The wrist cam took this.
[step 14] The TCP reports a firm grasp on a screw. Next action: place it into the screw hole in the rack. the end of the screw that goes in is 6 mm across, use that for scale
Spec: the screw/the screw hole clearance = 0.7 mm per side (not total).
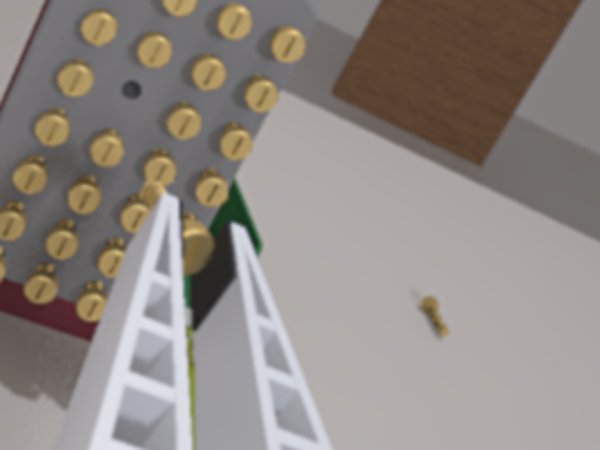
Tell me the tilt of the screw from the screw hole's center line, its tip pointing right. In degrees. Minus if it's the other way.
-20
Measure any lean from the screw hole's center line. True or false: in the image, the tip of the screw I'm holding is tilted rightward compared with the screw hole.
False
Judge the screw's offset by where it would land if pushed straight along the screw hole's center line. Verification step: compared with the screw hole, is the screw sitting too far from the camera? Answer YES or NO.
NO
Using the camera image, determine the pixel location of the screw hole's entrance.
[131, 90]
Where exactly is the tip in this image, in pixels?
[151, 190]
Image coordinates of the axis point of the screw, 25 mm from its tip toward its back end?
[188, 250]
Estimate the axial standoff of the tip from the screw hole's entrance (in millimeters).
76.9 mm
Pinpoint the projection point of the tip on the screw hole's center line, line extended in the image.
[120, 216]
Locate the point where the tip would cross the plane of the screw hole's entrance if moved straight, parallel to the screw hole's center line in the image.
[153, 71]
